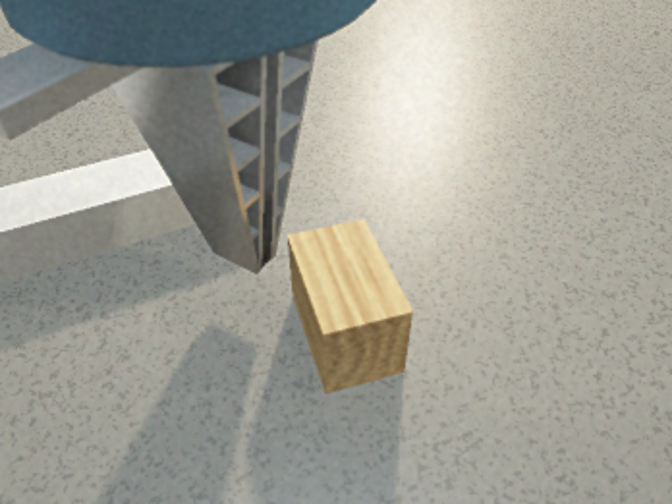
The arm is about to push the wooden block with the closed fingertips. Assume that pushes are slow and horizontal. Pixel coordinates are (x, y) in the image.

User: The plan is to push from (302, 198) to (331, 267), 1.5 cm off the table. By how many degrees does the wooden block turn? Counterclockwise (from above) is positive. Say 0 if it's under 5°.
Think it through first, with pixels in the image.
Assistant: In the image, it goes mostly down.
The center of mass is at (345, 303).
The push's line passes through the center of mass.
Pushing down, through the center of mass, slides it with almost no turn.
Answer: 0
